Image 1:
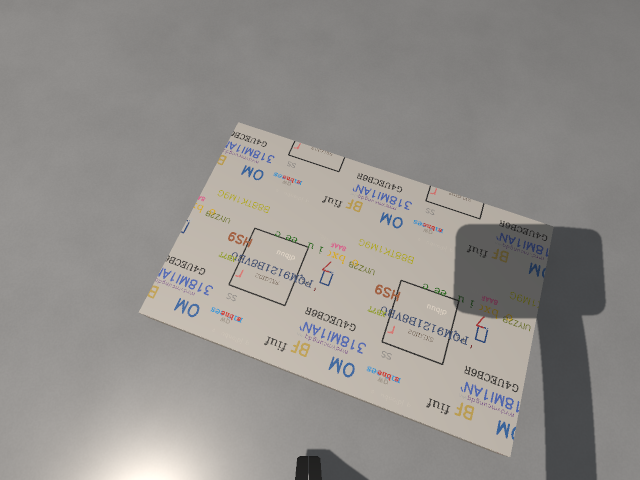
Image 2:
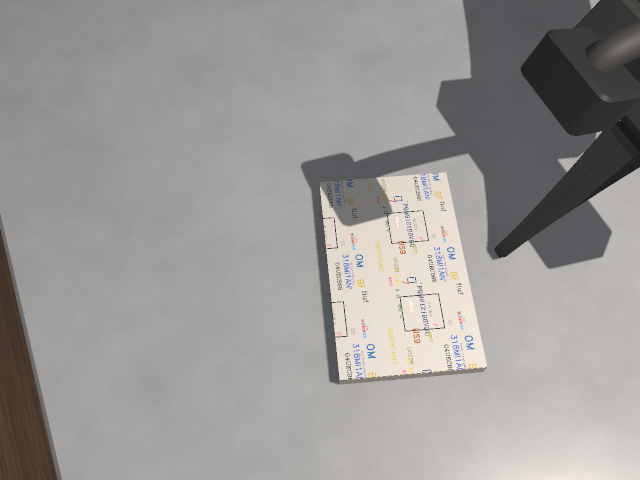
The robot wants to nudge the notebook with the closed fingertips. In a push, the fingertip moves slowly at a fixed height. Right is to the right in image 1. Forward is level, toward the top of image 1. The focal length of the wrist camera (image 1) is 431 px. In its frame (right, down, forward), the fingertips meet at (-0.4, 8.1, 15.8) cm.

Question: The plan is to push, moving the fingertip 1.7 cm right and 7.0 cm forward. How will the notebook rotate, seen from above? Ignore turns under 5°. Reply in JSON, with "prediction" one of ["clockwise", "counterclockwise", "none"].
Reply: {"prediction": "none"}
